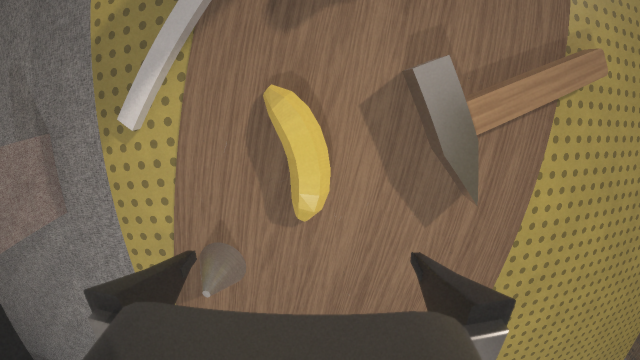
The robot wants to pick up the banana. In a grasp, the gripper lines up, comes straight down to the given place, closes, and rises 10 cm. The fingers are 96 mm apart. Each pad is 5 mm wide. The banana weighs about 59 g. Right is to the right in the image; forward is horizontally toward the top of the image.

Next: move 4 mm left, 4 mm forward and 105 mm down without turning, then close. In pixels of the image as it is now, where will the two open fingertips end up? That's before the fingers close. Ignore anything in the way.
(241, 181) and (369, 181)

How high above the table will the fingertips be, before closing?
35 mm

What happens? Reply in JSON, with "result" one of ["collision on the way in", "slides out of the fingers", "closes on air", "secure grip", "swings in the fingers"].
{"result": "closes on air"}

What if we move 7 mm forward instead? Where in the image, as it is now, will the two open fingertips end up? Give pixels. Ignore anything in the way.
(193, 241) and (412, 243)

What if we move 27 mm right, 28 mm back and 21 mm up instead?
(250, 336) and (467, 328)

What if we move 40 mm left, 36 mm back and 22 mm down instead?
(159, 284) and (320, 294)

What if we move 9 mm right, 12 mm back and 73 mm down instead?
(250, 216) and (393, 216)

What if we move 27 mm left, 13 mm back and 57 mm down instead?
(193, 226) and (342, 229)

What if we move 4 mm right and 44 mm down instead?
(229, 217) and (397, 217)

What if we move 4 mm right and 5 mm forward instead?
(201, 244) and (420, 245)

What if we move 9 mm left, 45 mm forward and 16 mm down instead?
(179, 150) and (391, 148)
